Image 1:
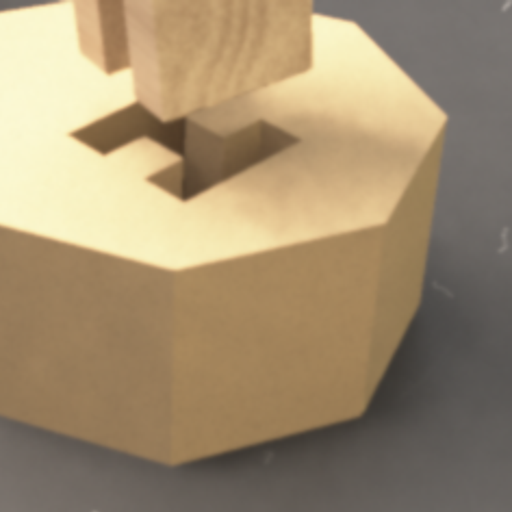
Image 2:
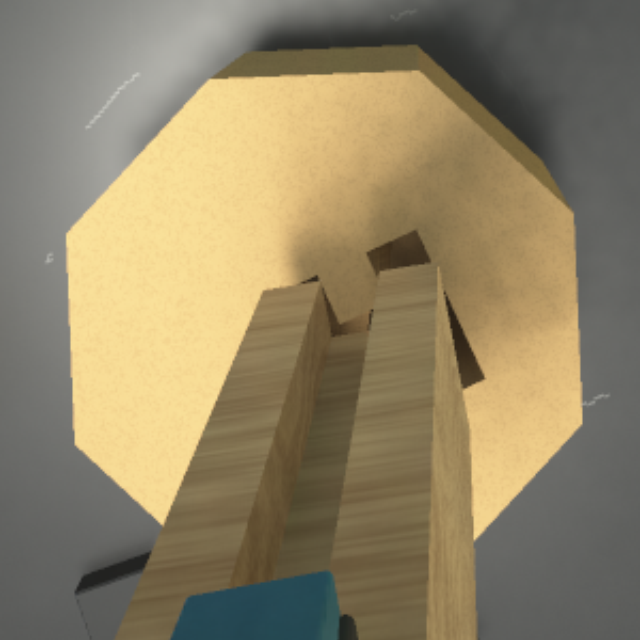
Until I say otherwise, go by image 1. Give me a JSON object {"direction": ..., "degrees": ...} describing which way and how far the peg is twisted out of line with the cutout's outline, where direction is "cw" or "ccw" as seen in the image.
{"direction": "cw", "degrees": 14}
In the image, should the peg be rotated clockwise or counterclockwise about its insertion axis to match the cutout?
counterclockwise
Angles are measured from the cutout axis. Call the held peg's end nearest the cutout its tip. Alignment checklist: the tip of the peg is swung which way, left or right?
right
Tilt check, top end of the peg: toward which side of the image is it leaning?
Left
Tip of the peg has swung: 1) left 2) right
2
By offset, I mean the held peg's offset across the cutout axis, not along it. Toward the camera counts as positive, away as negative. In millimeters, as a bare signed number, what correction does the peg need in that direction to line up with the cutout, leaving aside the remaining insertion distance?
2
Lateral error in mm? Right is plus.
2 mm
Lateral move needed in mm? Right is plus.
-2 mm
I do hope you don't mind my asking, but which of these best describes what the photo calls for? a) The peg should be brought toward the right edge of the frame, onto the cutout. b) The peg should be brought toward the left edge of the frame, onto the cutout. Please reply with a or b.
b
